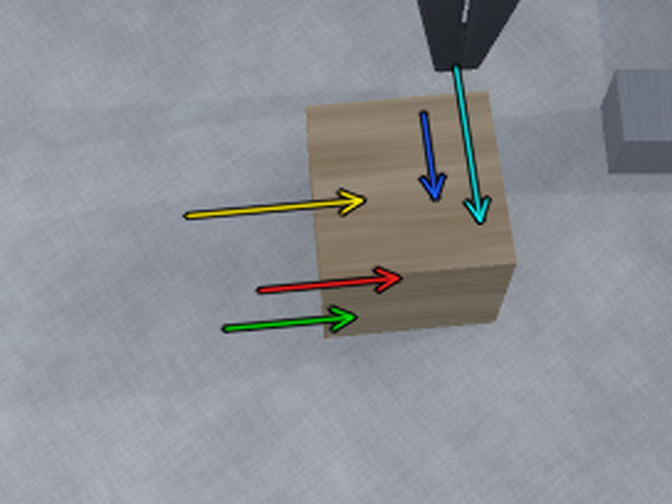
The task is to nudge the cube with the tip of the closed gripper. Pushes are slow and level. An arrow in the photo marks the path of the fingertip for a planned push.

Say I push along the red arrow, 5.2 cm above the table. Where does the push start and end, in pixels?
From [260, 290] to [397, 278]

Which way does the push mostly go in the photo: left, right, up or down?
right

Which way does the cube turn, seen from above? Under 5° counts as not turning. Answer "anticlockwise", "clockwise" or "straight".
anticlockwise
